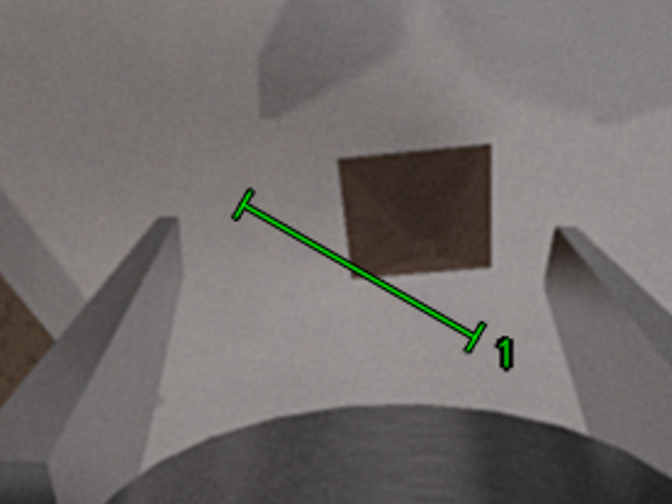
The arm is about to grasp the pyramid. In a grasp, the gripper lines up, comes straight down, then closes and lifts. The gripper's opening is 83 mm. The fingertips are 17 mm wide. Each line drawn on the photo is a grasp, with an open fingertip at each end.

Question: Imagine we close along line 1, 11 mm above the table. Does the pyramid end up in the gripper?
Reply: No.
